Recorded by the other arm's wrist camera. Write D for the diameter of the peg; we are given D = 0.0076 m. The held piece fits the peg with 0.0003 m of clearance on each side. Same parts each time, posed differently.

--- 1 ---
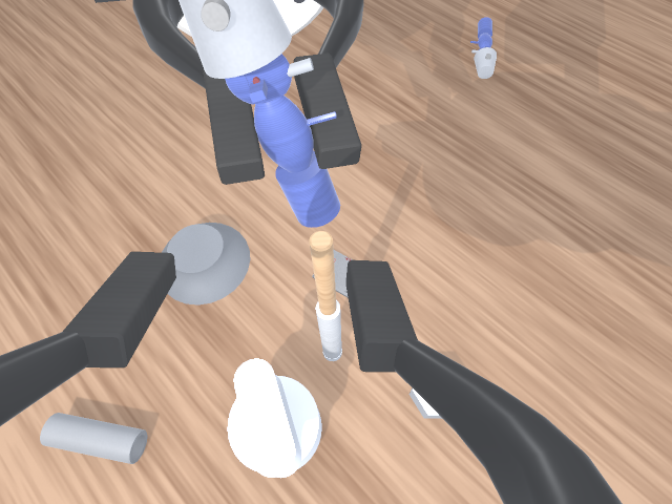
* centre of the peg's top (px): (320, 239)

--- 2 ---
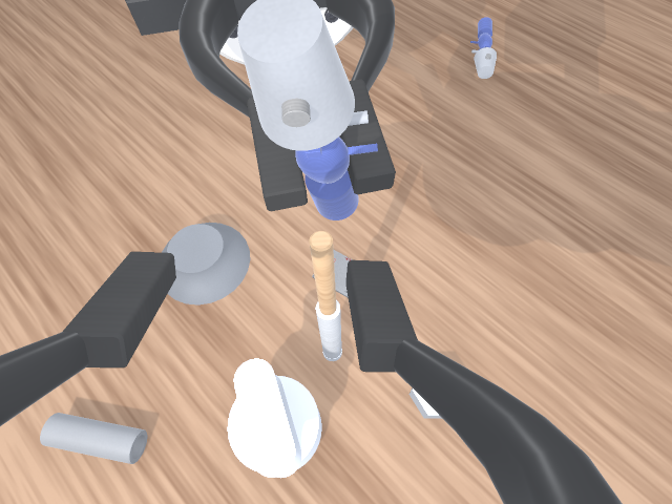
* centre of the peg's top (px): (320, 239)

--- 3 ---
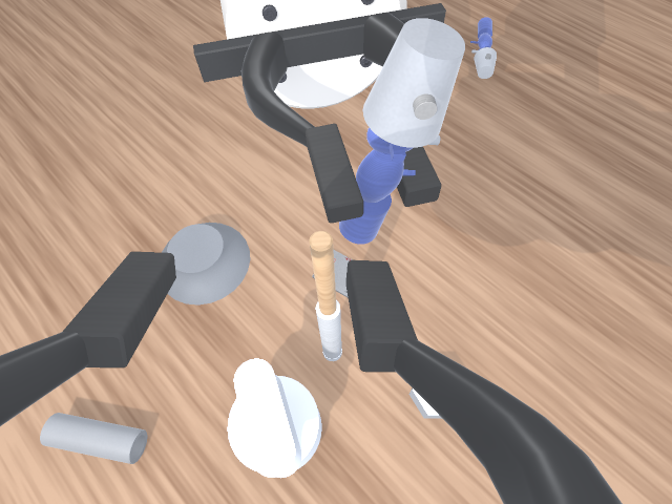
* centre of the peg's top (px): (320, 239)

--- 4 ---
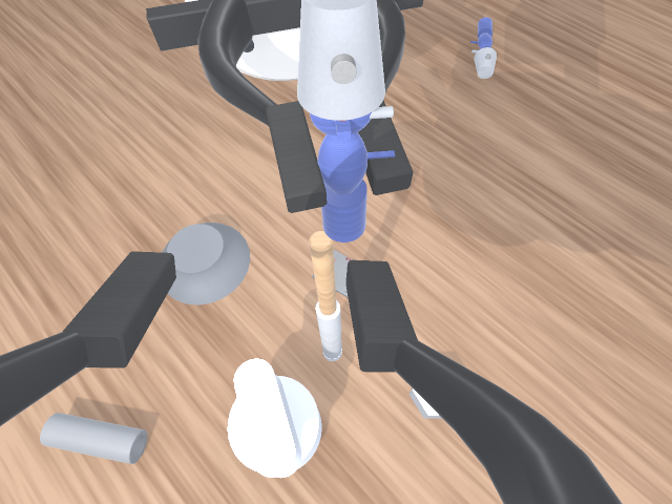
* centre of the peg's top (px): (320, 239)

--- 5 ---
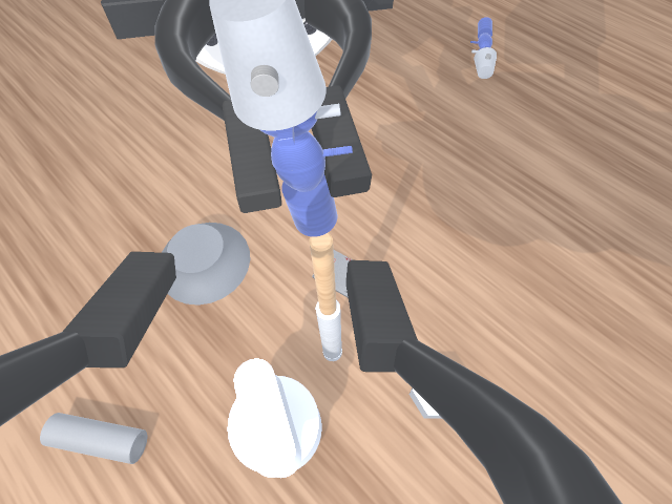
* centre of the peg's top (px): (320, 239)
